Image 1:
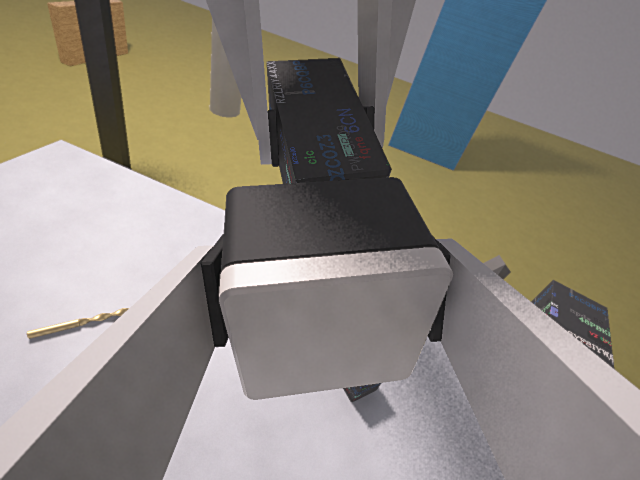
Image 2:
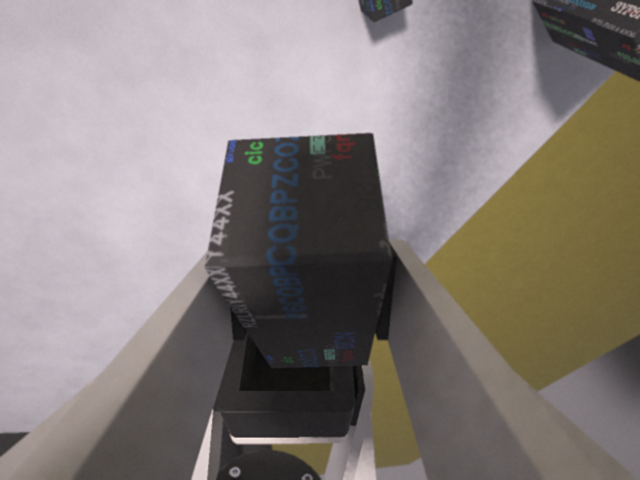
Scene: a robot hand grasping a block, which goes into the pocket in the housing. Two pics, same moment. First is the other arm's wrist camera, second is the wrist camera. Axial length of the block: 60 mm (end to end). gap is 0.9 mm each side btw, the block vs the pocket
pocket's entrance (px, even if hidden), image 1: [315, 246]
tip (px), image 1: [340, 209]
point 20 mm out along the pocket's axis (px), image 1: [306, 200]
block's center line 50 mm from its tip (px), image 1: [307, 107]
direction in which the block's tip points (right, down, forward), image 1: [0.21, 0.81, -0.55]
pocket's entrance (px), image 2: [289, 347]
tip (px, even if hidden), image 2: [318, 321]
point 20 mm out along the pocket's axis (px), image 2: [286, 313]
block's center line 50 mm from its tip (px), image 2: [304, 225]
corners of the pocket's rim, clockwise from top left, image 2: [251, 310], [331, 310], [334, 390], [239, 391]
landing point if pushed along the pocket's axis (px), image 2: [318, 346]
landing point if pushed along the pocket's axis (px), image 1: [350, 243]

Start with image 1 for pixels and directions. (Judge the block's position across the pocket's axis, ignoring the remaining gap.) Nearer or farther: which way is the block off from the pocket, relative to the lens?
Farther

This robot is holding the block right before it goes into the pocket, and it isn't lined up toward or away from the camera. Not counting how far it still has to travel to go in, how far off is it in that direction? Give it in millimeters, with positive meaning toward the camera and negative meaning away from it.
-2.4 mm

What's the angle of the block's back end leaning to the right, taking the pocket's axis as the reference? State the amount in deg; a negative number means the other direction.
-1

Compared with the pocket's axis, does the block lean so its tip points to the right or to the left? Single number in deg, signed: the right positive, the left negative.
1

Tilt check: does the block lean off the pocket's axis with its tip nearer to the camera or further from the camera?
further

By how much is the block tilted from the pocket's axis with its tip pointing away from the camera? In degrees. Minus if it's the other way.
13

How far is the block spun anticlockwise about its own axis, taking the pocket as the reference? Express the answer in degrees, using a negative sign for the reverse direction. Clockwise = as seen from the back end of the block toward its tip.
0

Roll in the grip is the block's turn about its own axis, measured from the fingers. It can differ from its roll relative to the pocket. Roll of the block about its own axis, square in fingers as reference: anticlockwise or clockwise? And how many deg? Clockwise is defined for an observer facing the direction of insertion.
0°
